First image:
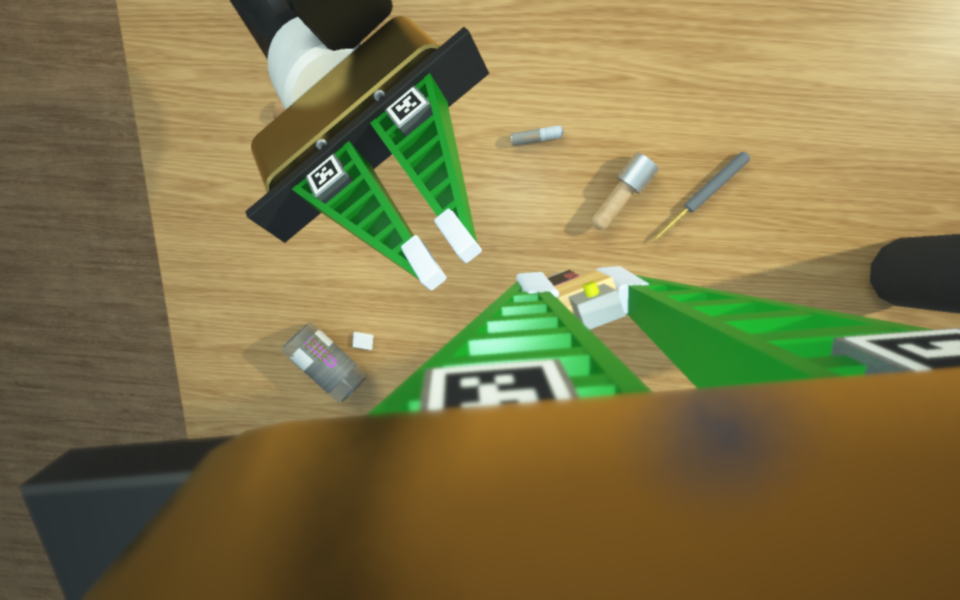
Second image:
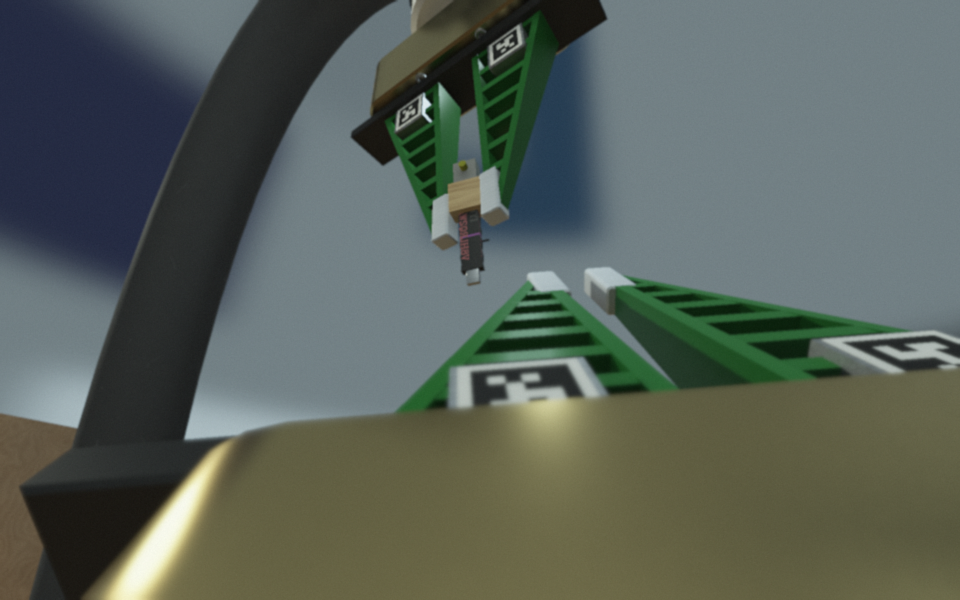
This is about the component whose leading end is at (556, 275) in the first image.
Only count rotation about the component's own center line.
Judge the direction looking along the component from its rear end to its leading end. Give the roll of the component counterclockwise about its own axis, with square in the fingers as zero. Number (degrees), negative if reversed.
18
